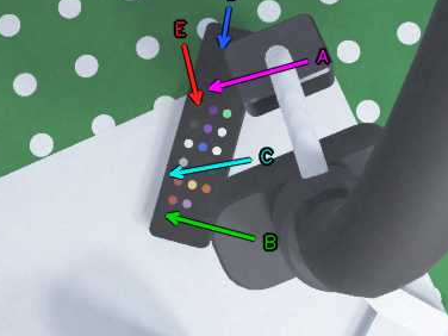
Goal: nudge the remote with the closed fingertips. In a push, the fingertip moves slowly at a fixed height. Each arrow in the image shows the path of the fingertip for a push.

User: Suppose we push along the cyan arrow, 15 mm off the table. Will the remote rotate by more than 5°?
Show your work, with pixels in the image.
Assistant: The push goes from (249, 159) to (171, 174).
In the image, it goes mostly left.
The center of mass is at (208, 134).
The push's line passes below the center of mass.
Pushing left, below the center of mass, turns it clockwise.
Answer: Yes
